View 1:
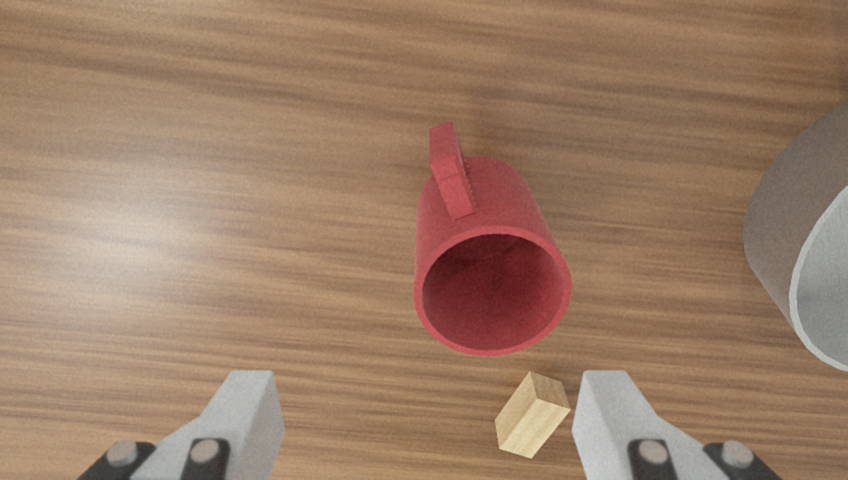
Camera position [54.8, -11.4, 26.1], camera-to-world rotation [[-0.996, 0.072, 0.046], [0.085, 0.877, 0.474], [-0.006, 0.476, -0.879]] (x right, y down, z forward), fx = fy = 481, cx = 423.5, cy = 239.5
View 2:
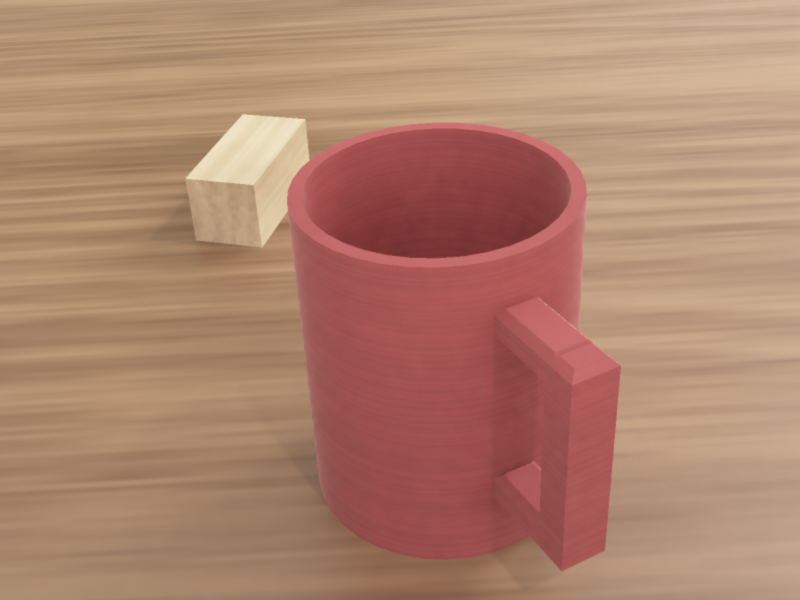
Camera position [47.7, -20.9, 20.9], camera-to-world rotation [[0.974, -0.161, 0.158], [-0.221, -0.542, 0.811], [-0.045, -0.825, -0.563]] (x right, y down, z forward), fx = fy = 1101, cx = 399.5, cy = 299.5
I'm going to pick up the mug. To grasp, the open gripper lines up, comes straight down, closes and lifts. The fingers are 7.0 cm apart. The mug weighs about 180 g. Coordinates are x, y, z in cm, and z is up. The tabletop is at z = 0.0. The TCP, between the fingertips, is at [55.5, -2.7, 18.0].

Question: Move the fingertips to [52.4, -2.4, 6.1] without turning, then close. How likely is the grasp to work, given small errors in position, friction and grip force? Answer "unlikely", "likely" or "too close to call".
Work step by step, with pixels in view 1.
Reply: Open fingertips: [418, 200] and [573, 200]
Their height above the table: 6.1 cm
Way in: clear.
The fingers overlap it by 2.6 cm from their tips.
Width at the pads: 4.7 cm
Once gripped, the pads press on it head-on.
Weight: about 180 g
Center of mass: [477, 232], 2.5 cm horizontally from the middle of where it's gripped
The pads can hold that.
Answer: likely

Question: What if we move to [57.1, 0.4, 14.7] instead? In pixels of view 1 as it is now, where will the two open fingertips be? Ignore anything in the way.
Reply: [280, 393] and [494, 394]

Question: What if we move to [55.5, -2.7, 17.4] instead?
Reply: [286, 383] and [570, 384]
